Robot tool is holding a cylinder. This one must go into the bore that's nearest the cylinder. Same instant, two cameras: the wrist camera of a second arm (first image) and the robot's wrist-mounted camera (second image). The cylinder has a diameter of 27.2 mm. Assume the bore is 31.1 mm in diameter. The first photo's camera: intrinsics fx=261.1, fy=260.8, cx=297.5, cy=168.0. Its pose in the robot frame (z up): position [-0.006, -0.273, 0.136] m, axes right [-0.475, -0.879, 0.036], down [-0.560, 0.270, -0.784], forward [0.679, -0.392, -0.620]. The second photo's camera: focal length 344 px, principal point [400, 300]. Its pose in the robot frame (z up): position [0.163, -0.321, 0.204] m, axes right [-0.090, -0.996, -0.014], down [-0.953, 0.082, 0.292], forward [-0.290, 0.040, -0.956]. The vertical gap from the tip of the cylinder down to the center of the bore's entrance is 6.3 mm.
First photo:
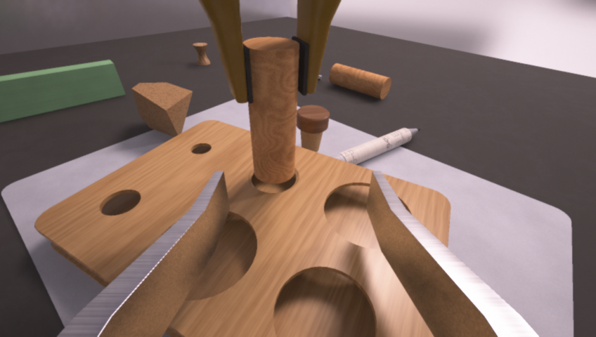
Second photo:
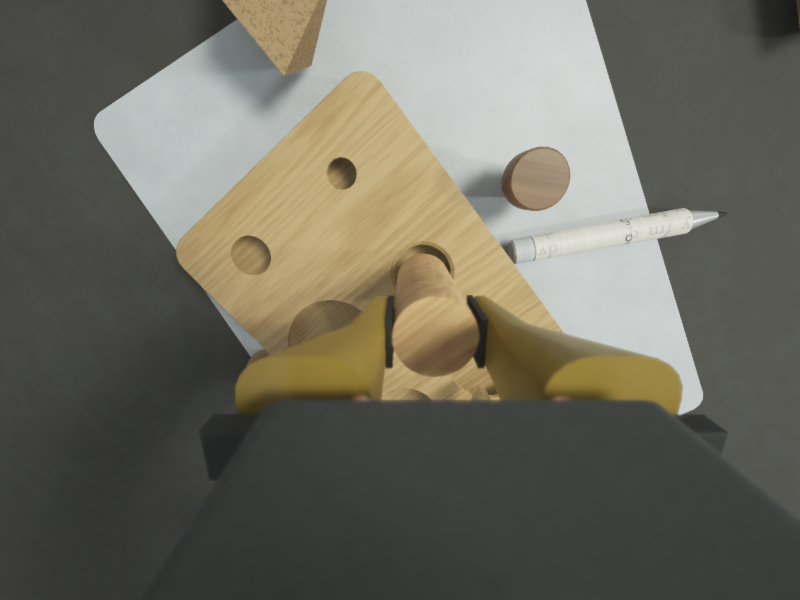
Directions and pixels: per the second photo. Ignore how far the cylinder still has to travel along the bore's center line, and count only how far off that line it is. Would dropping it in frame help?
No
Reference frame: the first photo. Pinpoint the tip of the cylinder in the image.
[274, 170]
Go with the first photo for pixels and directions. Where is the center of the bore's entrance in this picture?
[273, 175]
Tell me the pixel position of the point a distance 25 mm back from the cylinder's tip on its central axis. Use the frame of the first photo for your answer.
[273, 138]
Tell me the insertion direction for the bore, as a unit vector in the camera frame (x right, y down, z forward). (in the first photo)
[-0.04, 0.78, 0.62]
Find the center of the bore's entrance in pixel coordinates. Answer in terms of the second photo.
[422, 273]
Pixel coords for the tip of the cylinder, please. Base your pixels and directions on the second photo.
[422, 279]
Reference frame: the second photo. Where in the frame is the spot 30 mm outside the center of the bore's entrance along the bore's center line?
[425, 287]
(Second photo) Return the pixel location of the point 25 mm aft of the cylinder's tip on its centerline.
[425, 291]
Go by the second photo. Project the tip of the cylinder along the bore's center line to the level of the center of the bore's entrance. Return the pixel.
[422, 276]
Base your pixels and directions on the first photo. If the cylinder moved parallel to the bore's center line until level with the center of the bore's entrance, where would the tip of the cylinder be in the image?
[274, 177]
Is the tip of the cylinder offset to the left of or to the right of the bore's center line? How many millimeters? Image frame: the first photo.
0.5 mm right
